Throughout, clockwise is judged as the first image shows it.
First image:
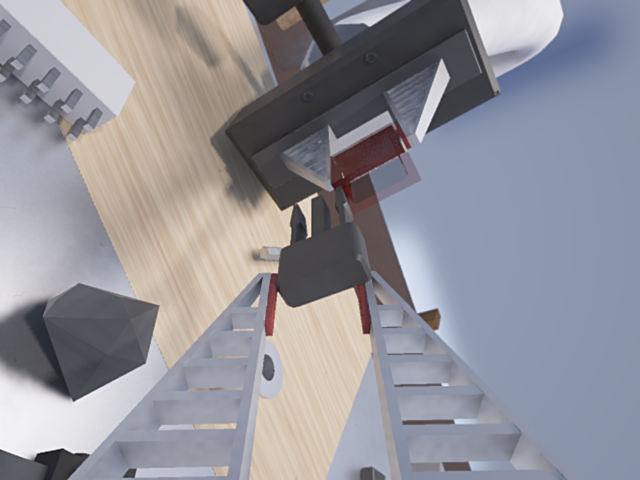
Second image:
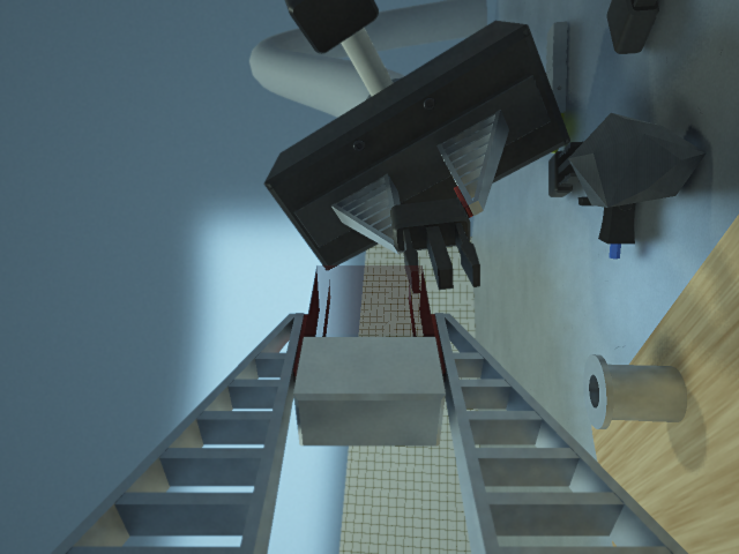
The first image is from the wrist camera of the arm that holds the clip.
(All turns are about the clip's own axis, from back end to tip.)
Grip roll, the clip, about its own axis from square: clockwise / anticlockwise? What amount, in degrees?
Anticlockwise, 24 degrees
